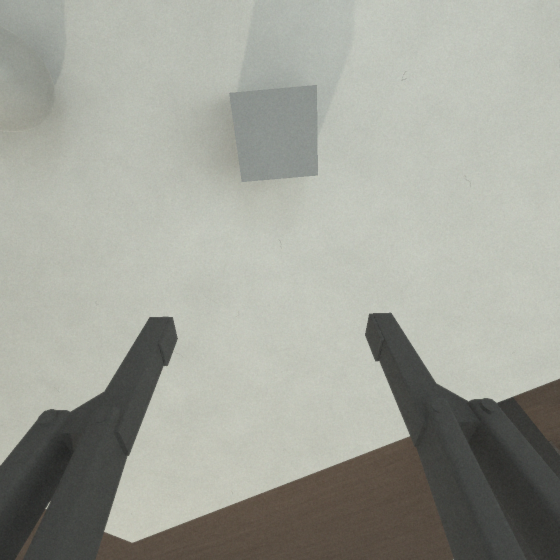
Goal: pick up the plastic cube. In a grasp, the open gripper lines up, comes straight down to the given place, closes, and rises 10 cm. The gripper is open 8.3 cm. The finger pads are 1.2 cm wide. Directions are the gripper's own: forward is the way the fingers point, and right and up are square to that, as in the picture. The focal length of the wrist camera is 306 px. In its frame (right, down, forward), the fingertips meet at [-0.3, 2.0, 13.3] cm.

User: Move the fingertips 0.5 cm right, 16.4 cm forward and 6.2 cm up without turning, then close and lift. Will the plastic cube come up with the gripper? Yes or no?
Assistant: Yes

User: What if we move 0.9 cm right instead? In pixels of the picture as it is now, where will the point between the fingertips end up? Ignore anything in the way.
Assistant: [292, 325]

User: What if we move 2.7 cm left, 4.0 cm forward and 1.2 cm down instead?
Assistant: [223, 297]

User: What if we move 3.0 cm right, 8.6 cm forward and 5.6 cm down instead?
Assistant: [310, 308]

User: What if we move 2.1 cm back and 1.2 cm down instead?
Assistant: [272, 384]
